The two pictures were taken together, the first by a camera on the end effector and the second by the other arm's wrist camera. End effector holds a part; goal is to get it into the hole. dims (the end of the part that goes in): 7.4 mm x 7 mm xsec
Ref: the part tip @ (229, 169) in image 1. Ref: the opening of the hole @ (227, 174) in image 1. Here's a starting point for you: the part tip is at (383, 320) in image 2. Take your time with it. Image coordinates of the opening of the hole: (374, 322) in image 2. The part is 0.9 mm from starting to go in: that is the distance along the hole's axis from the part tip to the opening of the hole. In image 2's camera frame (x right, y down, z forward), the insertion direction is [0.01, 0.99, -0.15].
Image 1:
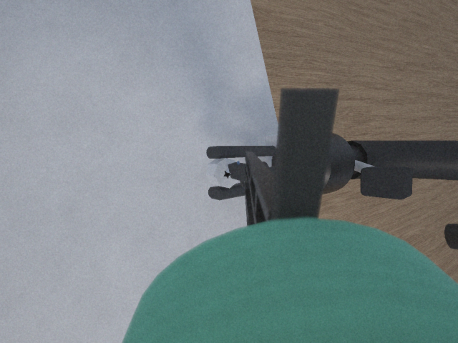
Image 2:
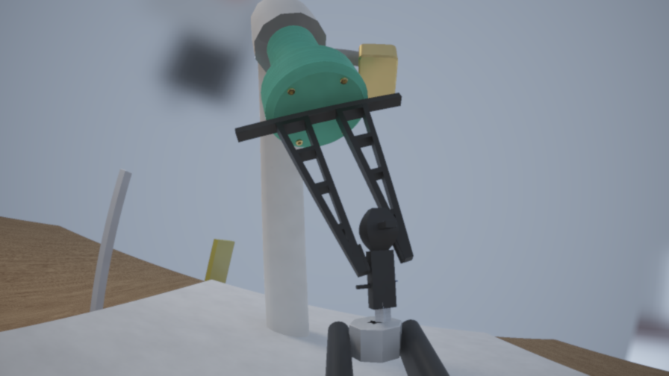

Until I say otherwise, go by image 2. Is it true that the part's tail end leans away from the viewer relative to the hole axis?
Yes

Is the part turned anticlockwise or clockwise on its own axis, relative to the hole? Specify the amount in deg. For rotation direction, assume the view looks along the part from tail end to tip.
Unclear from this view: somewhere between 3° clockwise and 26° anticlockwise. I'd look again from closer, or from another side.

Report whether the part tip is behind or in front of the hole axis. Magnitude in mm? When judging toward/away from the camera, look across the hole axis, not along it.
In front, 1 mm

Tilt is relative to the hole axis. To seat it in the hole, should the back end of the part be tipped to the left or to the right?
right
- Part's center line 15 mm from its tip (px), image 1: (238, 171)
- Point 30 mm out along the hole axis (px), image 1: (248, 176)
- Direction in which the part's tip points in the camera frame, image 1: [-0.44, -0.10, 0.89]
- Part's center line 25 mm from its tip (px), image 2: (380, 268)
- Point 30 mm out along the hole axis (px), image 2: (374, 259)
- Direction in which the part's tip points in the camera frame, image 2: [0.05, 0.98, -0.22]
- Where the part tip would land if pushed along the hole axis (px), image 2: (383, 322)
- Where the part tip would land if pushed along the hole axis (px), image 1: (229, 169)

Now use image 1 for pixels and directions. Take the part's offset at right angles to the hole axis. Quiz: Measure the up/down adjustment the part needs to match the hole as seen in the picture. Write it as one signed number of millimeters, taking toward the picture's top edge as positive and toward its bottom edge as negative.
-4 mm

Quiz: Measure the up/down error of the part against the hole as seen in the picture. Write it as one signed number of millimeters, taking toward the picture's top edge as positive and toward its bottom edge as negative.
+4 mm

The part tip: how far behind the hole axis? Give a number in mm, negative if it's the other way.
1
